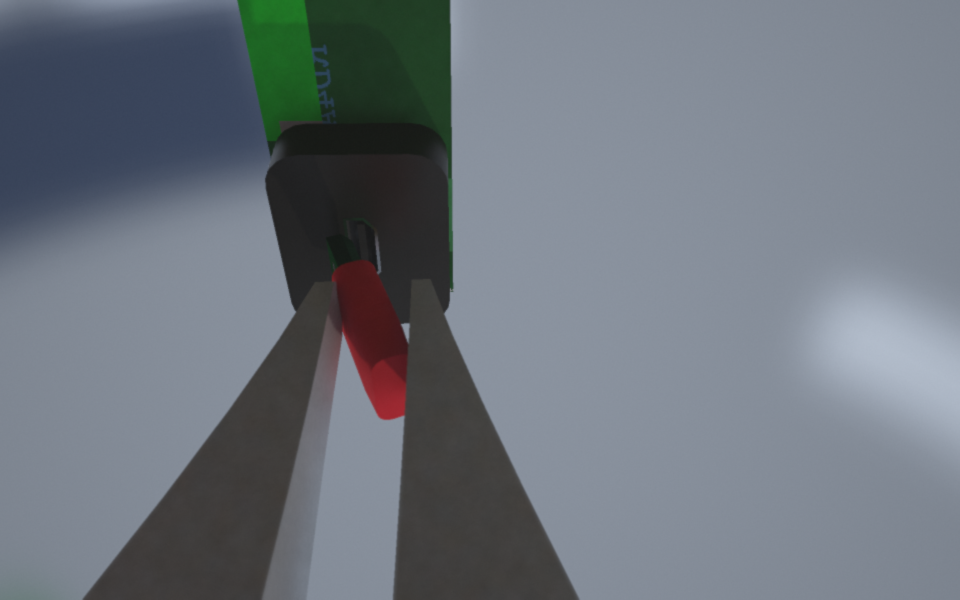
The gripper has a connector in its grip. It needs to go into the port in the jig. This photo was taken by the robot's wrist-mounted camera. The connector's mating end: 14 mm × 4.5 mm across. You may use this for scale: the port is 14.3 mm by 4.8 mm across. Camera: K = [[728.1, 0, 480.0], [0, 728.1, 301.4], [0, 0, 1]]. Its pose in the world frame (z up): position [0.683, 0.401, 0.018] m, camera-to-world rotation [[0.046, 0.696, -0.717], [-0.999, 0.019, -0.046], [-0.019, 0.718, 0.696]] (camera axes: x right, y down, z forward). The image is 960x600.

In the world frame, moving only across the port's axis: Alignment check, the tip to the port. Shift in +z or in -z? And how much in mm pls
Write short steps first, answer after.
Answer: Move right ≈ 3.4 mm, along [0.00, -0.98, 0.19]
Move away from the camera ≈ -0.5 mm, along [0.00, 0.19, 0.98]
z: 3.4 × 0.19 + -0.5 × 0.98 = 0.2 mm
Answer: +z, 0.2 mm

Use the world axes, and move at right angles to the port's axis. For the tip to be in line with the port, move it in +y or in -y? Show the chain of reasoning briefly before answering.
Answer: Move right ≈ 3.4 mm, along [0.00, -0.98, 0.19]
Move away from the camera ≈ -0.5 mm, along [0.00, 0.19, 0.98]
y: 3.4 × -0.98 + -0.5 × 0.19 = -3.4 mm
Answer: -y

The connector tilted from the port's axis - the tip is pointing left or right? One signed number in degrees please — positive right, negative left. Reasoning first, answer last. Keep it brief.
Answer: Tip at (342, 263)
30 mm back along its center line: (392, 381)
If it were straight, that would be at (325, 393)
The difference has a component of 65.5 px right
At about 6.58 px/mm, that's 65.5 / 6.58 = 10.0 mm
Its tail end leans asin(10.0 / 30) = 19° that way, so its tip points left
Answer: -19

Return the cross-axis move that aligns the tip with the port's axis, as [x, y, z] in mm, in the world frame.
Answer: [0.0, -3.4, 0.2]

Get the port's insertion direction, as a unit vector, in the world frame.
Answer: [-1.00, 0.00, 0.00]

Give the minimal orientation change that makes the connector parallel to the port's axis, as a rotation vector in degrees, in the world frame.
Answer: [0, 0, 20]
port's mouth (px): (363, 250)
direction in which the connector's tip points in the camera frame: [-0.38, -0.64, 0.66]
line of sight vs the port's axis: 40°
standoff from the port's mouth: 3.7 mm
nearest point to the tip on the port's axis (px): (361, 264)
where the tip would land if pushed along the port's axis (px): (344, 250)
